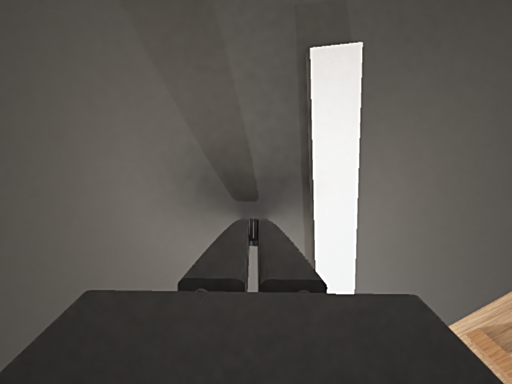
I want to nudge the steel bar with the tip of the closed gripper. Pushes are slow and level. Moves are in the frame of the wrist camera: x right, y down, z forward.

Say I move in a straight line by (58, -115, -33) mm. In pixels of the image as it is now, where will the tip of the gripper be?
(347, 40)

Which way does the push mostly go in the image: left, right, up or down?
up

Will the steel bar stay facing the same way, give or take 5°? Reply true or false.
false

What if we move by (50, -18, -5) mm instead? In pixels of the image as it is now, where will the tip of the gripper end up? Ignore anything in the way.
(321, 197)

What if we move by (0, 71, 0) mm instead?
(253, 313)
